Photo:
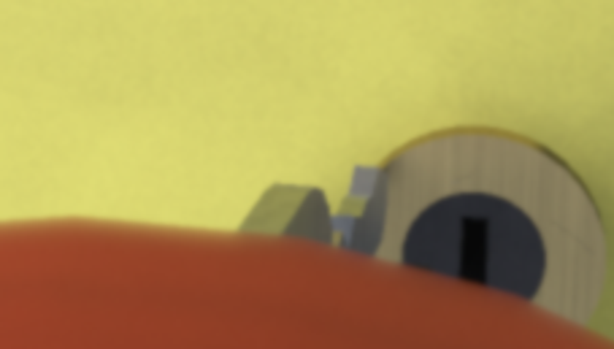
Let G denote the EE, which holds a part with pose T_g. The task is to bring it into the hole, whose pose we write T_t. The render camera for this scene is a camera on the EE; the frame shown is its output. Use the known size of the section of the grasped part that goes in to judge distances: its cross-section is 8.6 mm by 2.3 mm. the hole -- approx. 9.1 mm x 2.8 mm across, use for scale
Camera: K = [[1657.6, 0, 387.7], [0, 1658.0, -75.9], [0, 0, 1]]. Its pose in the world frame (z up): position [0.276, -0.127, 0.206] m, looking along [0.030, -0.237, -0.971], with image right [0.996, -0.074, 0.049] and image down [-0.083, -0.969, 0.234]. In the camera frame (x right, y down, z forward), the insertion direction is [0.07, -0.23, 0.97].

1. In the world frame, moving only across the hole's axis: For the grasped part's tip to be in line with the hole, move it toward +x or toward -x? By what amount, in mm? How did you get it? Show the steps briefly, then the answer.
Move to the right ≈ 10.3 mm, along [0.98, -0.17, 0.12]
Move further from the camera ≈ 7.8 mm, along [-0.17, -0.98, -0.01]
x: 10.3 × 0.98 + 7.8 × -0.17 = 8.8 mm
=> +x, 8.8 mm

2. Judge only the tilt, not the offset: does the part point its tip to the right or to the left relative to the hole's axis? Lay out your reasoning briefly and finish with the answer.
Tip at [377, 186]
10 mm back along its center line: [356, 225]
If it were straight, that would be at [369, 228]
The difference has a component of 13.1 px to the left
At about 10.89 px/mm, that's 13.1 / 10.89 = 1.2 mm
Its rear end leans asin(1.2 / 10) = 7° that way, so its tip points to the right
=> right

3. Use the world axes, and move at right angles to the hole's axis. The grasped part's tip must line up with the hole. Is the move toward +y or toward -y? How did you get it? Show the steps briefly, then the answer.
Move to the right ≈ 10.3 mm, along [0.98, -0.17, 0.12]
Move further from the camera ≈ 7.8 mm, along [-0.17, -0.98, -0.01]
y: 10.3 × -0.17 + 7.8 × -0.98 = -9.4 mm
=> -y

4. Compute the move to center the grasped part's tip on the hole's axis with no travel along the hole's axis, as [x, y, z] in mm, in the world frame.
[8.7, -9.5, 1.1]

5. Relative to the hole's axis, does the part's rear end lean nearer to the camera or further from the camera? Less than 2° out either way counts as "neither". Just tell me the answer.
neither

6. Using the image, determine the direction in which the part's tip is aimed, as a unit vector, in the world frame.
[0.23, -0.04, -0.97]

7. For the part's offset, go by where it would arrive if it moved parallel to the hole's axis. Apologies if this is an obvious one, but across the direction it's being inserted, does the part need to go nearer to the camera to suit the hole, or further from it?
further

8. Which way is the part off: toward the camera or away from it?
Toward the camera, 7.8 mm.
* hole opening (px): [473, 259]
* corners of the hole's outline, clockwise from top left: [461, 216], [489, 217], [485, 302], [457, 300]
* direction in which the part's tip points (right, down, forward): [0.19, -0.20, 0.96]
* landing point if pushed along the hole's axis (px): [379, 174]
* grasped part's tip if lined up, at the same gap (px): [472, 273]
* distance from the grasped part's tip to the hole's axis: 12.9 mm
